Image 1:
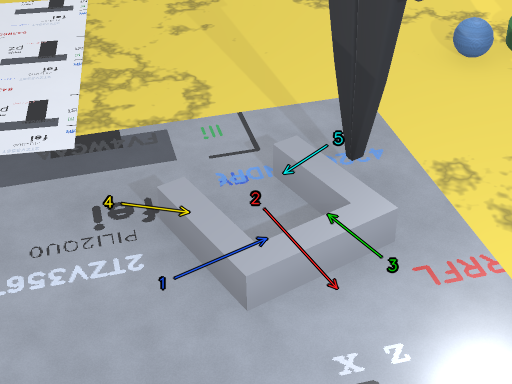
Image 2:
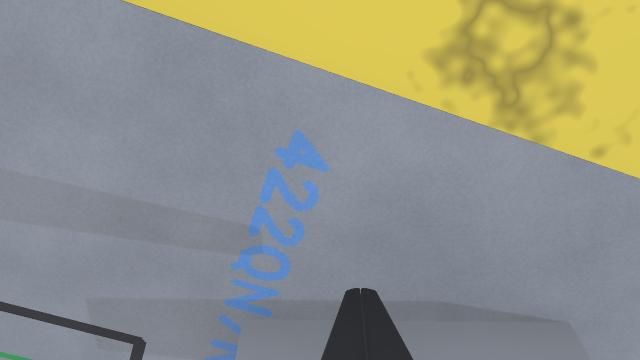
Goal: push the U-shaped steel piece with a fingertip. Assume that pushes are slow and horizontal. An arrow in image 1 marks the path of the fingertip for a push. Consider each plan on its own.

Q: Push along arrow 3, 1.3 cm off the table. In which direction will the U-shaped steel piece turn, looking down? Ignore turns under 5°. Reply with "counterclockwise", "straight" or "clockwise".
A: counterclockwise

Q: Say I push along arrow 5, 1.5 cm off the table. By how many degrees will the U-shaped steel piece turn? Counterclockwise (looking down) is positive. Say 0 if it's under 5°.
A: 10
